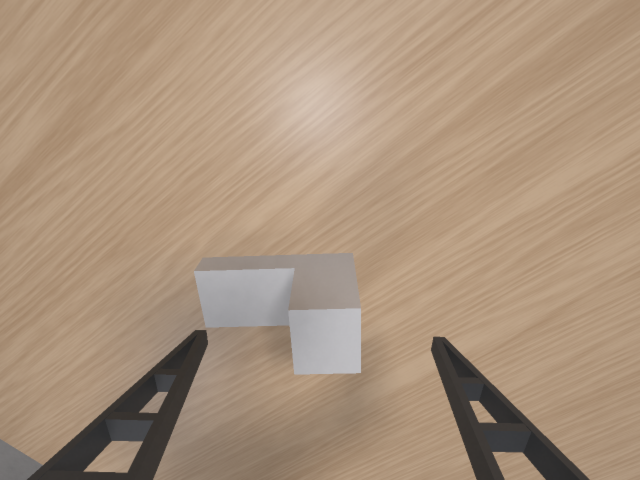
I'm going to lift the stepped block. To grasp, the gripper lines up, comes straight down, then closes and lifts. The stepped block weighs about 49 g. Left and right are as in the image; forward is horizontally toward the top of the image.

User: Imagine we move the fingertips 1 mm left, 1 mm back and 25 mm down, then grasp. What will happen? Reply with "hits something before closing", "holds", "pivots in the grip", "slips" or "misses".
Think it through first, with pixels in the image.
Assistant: Open fingertips: (223, 298) and (413, 303)
Their height above the table: 27 mm
Way in: clear.
The fingers overlap it by 18 mm from their tips.
Width at the pads: 26 mm
Once gripped, the pads press on it head-on.
Weight: about 49 g
Center of mass: (299, 302), 14 mm horizontally from the middle of where it's gripped
The pads can hold that.
Answer: holds
